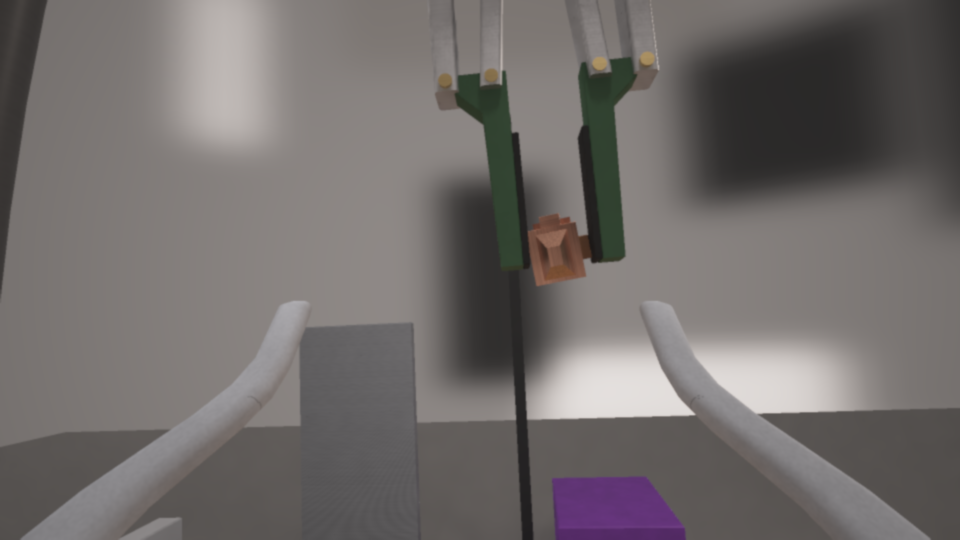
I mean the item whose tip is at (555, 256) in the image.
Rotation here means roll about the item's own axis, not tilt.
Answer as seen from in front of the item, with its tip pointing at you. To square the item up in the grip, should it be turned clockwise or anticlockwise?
Clockwise
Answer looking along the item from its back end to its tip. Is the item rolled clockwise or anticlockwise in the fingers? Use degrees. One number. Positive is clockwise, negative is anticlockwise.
7
